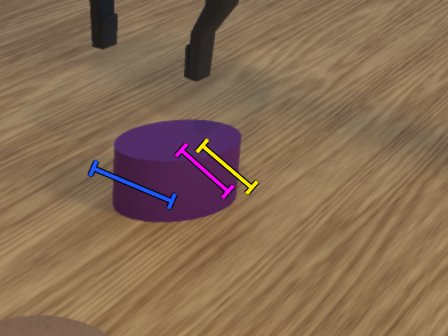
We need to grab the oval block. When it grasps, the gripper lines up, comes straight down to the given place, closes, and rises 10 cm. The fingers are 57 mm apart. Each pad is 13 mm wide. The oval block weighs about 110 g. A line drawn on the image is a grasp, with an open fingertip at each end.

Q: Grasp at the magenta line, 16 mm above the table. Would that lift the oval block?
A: Yes.
